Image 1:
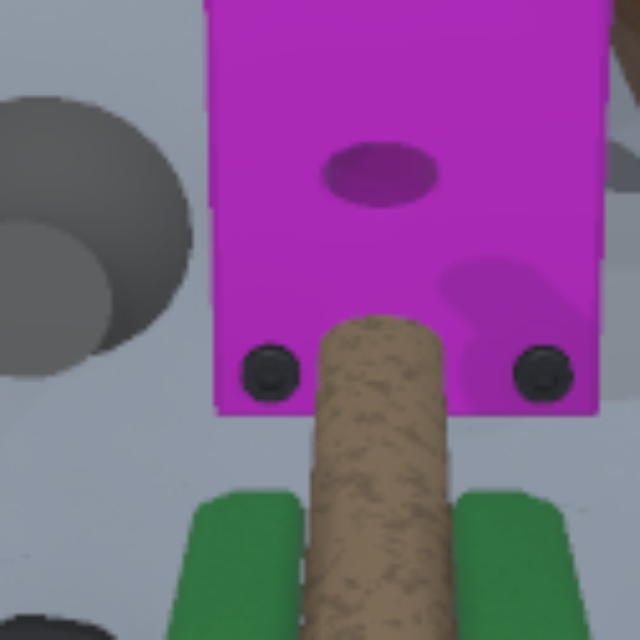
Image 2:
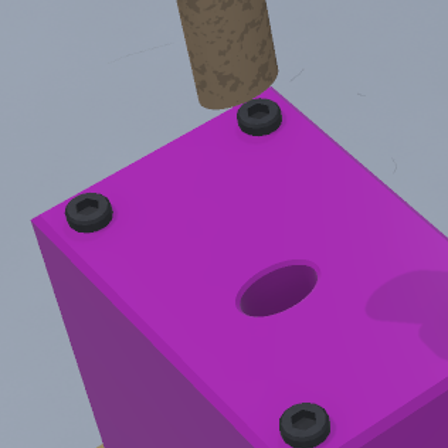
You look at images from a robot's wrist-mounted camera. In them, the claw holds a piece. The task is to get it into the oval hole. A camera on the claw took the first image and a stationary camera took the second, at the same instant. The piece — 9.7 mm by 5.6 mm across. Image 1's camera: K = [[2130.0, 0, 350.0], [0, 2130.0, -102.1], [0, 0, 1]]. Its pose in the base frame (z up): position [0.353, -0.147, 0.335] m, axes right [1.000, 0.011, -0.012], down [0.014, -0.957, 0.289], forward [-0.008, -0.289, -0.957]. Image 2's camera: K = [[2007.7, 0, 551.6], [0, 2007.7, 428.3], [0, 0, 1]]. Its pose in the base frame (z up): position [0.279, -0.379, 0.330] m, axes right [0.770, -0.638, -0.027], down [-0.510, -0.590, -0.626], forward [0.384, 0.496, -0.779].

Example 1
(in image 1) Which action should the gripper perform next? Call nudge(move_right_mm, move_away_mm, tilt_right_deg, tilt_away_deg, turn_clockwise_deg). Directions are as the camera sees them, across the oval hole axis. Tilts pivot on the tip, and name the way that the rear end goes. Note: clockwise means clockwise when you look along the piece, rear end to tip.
nudge(0.0, 0.0, 0, 0, 0)
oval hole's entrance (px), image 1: [380, 178]
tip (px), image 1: [381, 347]
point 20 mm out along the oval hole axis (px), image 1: [380, 278]
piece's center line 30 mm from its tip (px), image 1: [379, 577]
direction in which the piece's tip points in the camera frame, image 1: [0.02, -0.29, 0.96]
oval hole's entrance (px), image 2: [278, 287]
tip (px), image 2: [238, 85]
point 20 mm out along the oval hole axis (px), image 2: [254, 166]
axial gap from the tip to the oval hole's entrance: 31.9 mm
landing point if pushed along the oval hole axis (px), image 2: [278, 287]
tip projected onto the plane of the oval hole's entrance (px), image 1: [380, 177]
